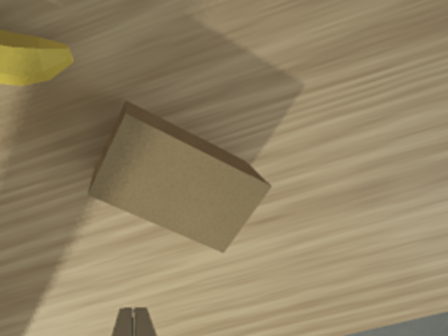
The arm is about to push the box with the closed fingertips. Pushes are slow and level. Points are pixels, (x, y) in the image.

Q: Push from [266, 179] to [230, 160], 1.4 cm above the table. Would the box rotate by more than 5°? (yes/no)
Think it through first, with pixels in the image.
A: In the image, it goes mostly left.
The center of mass is at [174, 176]. Projected to the push's height, it's at [172, 169].
The push's line passes above the center of mass.
Pushing left, above the center of mass, turns it counterclockwise.
Answer: yes
